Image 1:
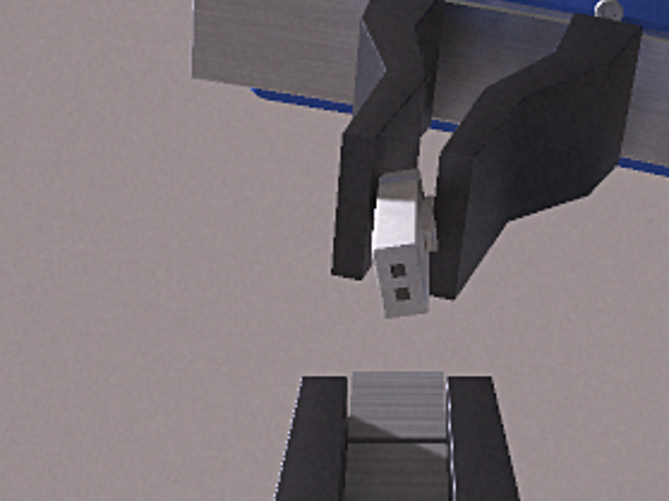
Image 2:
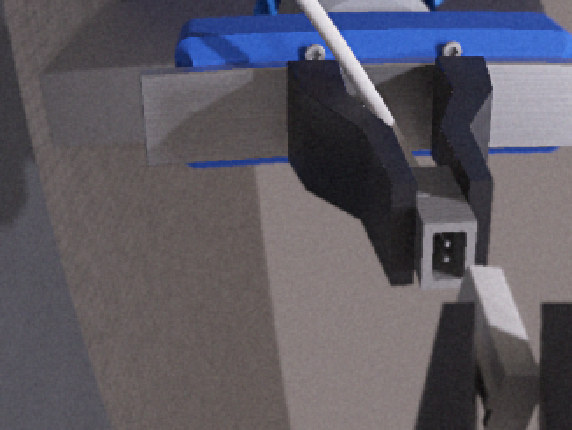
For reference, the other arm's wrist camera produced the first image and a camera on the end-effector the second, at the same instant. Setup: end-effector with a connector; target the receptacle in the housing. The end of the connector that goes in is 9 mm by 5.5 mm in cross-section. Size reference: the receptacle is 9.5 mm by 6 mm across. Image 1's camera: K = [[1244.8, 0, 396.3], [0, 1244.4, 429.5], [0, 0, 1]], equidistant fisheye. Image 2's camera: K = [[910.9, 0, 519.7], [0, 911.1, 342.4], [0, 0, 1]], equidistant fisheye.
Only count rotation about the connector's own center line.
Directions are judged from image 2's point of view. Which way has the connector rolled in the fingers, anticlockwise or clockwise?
Clockwise
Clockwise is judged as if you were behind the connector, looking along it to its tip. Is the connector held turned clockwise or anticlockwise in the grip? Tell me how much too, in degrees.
Clockwise, 16.2 degrees
